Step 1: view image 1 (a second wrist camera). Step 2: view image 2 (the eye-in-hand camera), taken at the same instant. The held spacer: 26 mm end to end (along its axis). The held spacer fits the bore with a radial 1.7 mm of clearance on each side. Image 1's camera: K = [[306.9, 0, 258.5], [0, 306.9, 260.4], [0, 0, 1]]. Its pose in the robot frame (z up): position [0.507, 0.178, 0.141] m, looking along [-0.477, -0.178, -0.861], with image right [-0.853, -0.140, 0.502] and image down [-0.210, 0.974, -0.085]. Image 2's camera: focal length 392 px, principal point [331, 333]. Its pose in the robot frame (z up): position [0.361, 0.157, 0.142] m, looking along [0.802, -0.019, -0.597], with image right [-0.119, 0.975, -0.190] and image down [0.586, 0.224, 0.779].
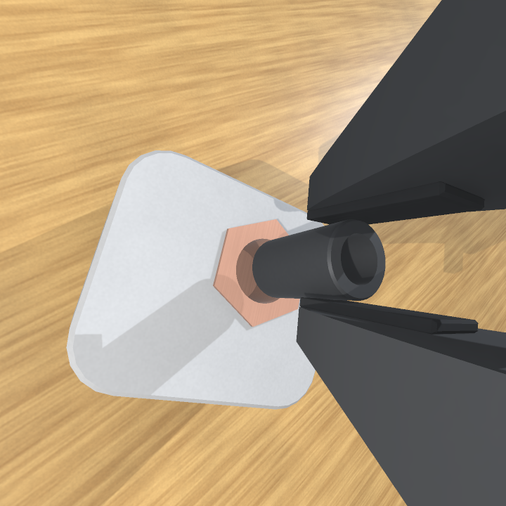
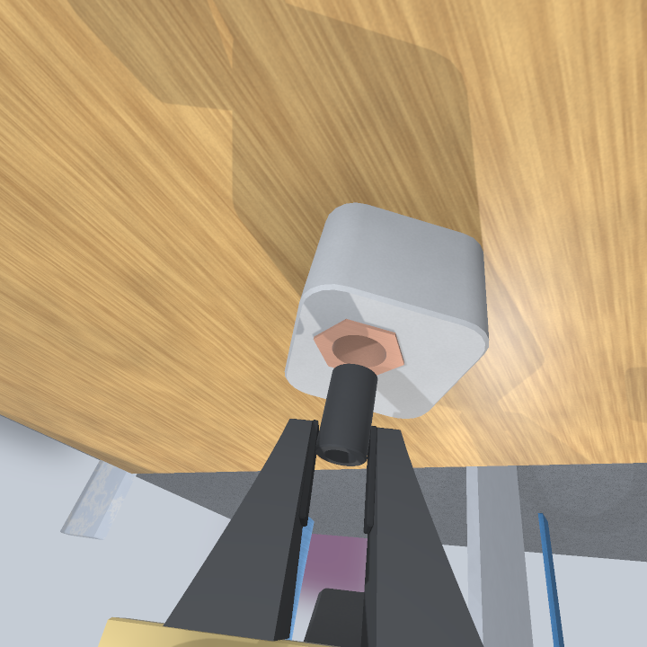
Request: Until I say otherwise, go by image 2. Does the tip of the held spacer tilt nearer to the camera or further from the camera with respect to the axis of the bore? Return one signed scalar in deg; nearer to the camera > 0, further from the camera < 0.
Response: 0
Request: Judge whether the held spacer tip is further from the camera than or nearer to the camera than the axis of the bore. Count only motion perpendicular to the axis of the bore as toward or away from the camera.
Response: further
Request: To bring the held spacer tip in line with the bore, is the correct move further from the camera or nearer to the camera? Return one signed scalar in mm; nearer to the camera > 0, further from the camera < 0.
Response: 1.5
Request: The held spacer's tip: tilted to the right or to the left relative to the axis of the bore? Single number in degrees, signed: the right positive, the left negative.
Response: 0
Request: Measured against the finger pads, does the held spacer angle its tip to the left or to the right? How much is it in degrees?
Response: right, 5°
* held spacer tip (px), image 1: [277, 268]
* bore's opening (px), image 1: [265, 270]
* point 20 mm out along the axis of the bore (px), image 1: [312, 265]
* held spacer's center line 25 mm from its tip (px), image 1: [355, 259]
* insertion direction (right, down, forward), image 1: [-0.50, 0.09, 0.86]
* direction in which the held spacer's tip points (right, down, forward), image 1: [-0.50, 0.08, 0.86]
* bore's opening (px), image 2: [358, 352]
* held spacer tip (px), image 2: [354, 376]
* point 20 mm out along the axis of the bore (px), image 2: [348, 407]
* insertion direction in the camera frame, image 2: [0.19, -0.78, 0.60]
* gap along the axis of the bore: 8.5 mm
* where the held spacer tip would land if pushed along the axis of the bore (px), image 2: [358, 354]
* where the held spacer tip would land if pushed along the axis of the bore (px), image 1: [260, 270]
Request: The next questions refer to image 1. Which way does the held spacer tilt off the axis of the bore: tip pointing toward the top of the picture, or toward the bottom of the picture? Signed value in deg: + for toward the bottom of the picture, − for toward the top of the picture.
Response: 0
